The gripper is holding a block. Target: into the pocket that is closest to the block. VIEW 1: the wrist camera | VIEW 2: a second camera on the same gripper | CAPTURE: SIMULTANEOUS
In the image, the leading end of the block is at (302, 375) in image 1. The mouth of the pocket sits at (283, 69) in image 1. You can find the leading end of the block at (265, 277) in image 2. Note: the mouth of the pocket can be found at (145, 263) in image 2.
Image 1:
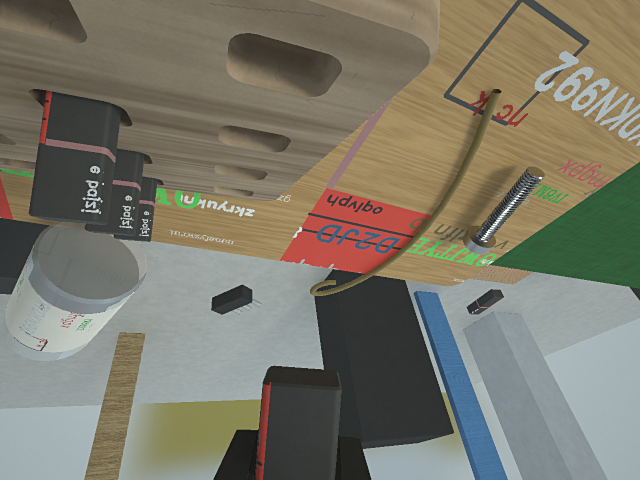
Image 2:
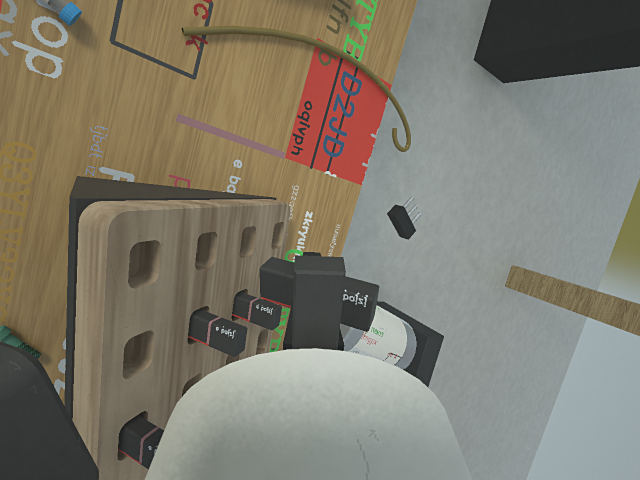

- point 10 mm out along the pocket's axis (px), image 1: (279, 118)
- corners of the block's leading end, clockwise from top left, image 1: (270, 365), (336, 370), (339, 387), (264, 381)
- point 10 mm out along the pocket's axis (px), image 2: (161, 269)
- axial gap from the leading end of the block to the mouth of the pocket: 60.9 mm
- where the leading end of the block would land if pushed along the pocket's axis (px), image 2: (154, 242)
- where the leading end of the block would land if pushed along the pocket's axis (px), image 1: (321, 90)
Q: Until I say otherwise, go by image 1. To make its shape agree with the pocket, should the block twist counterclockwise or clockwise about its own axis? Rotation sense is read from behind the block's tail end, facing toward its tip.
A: clockwise
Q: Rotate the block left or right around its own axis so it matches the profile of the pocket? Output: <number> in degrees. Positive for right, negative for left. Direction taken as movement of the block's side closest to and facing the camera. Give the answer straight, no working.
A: 18
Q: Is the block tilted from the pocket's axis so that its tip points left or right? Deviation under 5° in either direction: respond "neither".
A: neither
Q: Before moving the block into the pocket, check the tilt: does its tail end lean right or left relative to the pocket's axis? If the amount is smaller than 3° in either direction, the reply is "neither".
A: neither
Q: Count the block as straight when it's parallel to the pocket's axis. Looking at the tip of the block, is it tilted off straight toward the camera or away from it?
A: Toward
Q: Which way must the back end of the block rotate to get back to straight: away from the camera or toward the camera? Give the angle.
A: Toward the camera, 3°
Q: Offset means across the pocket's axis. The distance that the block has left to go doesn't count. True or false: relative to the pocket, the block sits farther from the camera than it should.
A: True
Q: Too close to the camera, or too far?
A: Too far.
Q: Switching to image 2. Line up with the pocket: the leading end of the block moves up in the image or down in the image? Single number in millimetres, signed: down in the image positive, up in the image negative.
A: 10.5
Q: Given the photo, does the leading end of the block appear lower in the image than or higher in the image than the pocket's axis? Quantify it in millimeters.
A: higher, 10.5 mm
